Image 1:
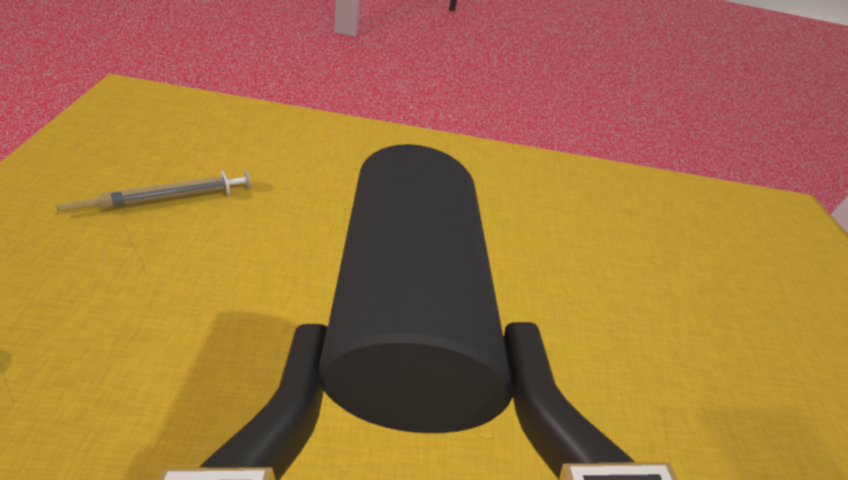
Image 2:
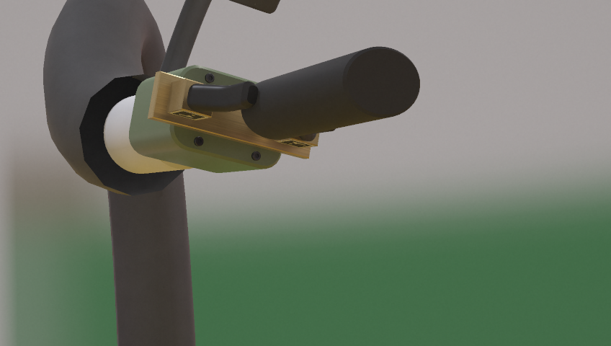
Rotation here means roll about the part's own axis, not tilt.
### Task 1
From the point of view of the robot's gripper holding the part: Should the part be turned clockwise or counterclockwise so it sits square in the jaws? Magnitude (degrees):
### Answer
17 degrees counterclockwise
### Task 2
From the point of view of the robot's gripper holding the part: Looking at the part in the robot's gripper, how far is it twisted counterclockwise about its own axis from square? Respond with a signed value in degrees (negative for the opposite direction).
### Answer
-17
